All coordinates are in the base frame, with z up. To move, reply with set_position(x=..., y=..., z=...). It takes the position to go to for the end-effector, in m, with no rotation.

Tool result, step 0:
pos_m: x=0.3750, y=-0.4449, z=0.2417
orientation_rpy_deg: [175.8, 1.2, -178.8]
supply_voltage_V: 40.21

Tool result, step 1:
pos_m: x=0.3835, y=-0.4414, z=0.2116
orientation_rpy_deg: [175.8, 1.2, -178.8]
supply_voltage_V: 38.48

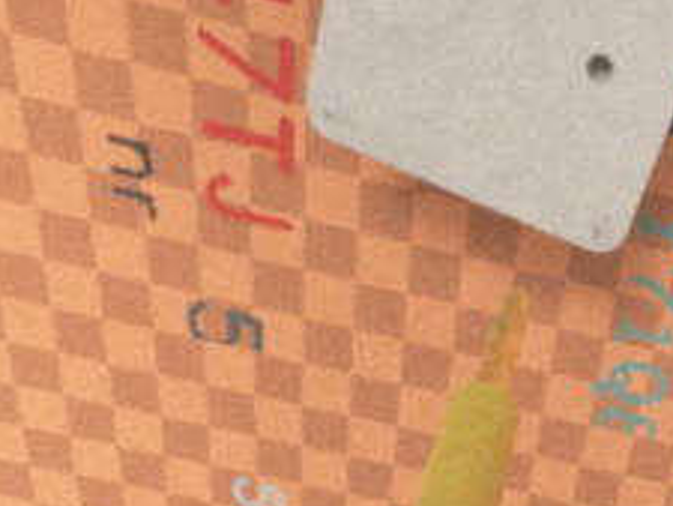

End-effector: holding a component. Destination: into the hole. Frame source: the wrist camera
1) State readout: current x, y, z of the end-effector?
x=0.3835, y=-0.4414, z=0.2116
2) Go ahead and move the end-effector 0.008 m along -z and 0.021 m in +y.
set_position(x=0.3835, y=-0.4204, z=0.2036)
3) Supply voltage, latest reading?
38.48 V
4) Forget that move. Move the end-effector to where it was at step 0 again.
set_position(x=0.3750, y=-0.4449, z=0.2417)
